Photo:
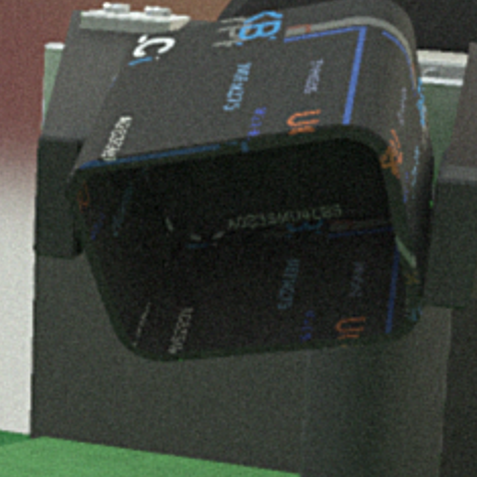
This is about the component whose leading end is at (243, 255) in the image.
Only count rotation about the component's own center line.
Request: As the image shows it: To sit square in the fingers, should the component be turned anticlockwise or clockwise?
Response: Clockwise
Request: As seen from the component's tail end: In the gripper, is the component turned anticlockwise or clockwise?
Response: Clockwise
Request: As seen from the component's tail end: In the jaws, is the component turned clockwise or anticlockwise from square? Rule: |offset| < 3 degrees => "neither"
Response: Clockwise
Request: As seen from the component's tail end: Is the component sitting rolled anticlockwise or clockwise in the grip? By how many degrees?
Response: 14 degrees clockwise
